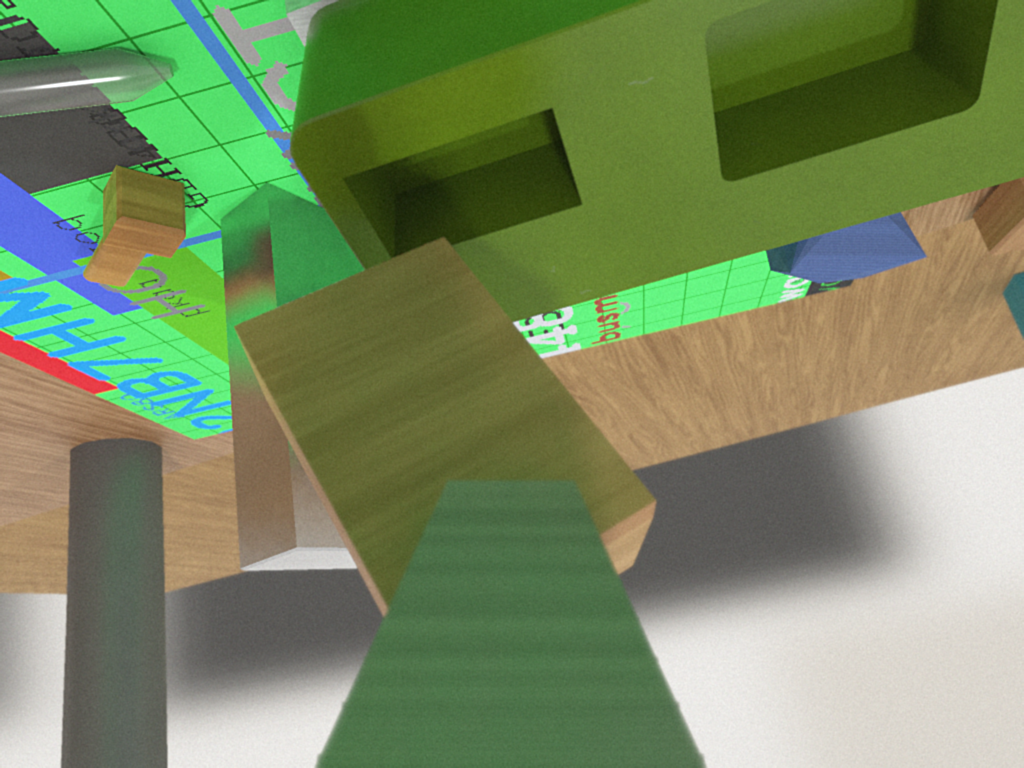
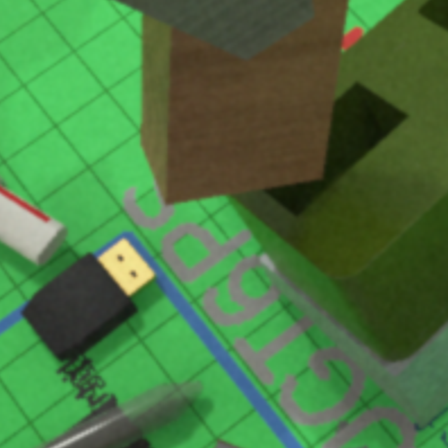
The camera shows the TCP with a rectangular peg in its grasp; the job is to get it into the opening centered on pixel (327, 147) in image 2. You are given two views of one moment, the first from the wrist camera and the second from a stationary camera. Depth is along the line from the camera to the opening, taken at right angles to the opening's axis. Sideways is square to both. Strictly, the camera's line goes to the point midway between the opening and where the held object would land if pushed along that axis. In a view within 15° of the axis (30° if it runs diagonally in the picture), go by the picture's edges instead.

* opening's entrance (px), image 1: (466, 192)
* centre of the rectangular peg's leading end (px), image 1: (349, 314)
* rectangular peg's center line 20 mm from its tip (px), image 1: (410, 405)
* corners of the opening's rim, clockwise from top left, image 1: (342, 178), (552, 107), (582, 204), (394, 263)
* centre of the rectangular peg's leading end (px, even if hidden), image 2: (231, 166)
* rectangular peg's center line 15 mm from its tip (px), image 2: (235, 112)
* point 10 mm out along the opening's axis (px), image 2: (311, 118)
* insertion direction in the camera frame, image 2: [0.28, 0.56, 0.78]
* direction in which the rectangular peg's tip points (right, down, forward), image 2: [-0.18, 0.67, 0.72]
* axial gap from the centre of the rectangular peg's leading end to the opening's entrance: 17.4 mm
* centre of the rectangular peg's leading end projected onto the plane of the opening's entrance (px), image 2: (264, 214)
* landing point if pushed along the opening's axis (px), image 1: (354, 240)

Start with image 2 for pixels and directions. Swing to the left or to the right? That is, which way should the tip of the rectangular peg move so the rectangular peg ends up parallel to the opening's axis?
right

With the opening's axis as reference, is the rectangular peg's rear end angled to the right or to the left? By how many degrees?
27 degrees right

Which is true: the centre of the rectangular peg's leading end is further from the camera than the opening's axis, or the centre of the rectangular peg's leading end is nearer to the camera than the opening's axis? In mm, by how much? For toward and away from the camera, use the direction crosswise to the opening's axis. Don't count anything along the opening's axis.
7.8 mm nearer

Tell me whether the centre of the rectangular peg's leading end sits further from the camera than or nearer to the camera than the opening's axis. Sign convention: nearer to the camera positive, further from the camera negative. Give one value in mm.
7.8

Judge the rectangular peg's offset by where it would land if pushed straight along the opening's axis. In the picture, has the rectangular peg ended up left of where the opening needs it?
Yes

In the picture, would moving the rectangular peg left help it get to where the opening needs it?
No

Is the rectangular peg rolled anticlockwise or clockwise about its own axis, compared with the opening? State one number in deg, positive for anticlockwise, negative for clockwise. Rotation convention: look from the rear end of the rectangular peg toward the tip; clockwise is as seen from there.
-18
